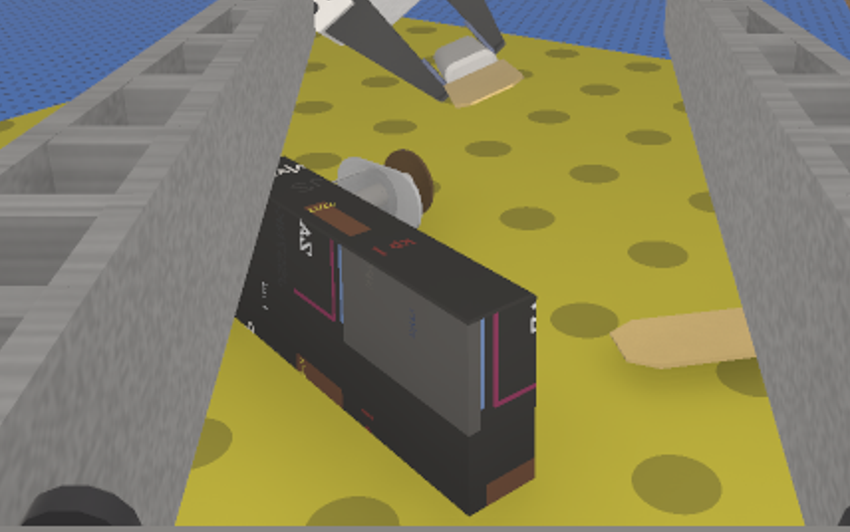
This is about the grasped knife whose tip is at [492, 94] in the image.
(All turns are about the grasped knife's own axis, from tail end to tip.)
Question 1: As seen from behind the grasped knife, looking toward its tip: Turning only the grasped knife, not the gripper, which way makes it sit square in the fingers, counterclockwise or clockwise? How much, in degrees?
18° clockwise
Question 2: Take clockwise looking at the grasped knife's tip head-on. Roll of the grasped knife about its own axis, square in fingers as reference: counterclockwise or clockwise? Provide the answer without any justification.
Clockwise
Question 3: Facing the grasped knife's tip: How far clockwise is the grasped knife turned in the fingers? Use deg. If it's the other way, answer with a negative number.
18
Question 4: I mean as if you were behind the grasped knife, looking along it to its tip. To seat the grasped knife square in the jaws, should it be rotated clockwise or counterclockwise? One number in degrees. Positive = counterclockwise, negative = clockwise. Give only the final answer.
-18
